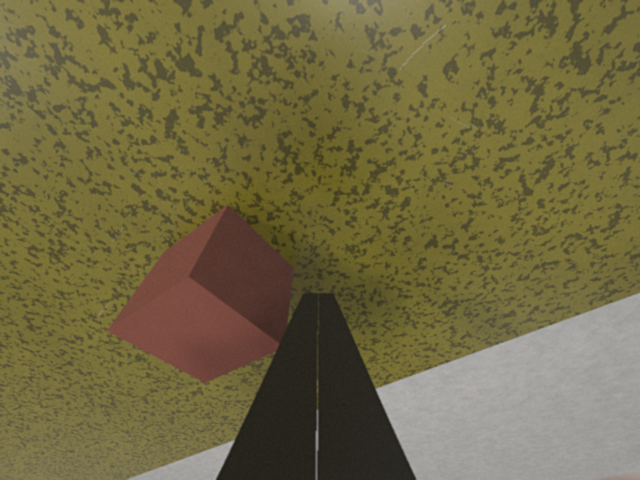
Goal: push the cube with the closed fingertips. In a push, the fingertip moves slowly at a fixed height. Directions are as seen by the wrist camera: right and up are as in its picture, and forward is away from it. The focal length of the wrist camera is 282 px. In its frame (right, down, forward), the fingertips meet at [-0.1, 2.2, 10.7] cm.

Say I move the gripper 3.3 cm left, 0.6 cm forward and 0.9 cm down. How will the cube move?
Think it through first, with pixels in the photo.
The push goes from [318, 297] to [236, 315].
In the photo, it goes mostly left.
The center of mass is at [216, 293]. Projected to the push's height, it's at [204, 323].
The push's line passes through the center of mass.
Pushing left, through the center of mass, slides it with almost no turn.
Answer: It slides along with almost no turn.

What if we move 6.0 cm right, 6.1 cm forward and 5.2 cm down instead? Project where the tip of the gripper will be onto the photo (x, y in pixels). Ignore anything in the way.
[420, 364]

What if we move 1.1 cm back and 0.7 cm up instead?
[318, 284]

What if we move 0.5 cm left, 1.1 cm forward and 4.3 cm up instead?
[305, 189]

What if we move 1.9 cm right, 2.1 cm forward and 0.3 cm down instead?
[359, 294]

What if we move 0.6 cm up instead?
[318, 282]

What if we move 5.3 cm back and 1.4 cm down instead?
[316, 429]

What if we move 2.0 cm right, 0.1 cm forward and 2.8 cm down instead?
[369, 369]
